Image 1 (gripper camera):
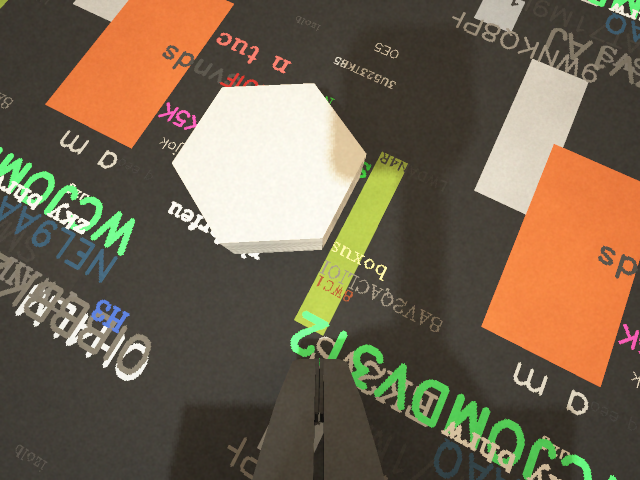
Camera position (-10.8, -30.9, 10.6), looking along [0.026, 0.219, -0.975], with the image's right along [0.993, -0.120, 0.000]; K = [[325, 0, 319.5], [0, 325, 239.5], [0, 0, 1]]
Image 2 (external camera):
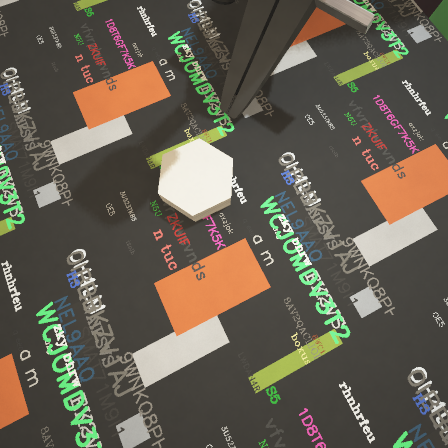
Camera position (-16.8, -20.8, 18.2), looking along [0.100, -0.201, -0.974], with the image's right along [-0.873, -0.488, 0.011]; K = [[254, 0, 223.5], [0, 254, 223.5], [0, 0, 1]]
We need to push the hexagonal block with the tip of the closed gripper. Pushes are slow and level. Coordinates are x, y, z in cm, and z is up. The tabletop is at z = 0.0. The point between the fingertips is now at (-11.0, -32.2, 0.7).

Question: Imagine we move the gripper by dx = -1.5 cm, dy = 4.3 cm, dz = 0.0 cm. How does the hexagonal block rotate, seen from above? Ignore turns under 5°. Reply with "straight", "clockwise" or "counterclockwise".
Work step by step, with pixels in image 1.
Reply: The push goes from (319, 363) to (255, 225).
In image 1, it goes mostly up.
The center of mass is at (273, 170).
The push's line passes left of the center of mass.
Pushing up, left of the center of mass, turns it clockwise.
Answer: clockwise

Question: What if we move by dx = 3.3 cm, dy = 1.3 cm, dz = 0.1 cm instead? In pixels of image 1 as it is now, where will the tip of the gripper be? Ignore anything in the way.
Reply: (423, 302)
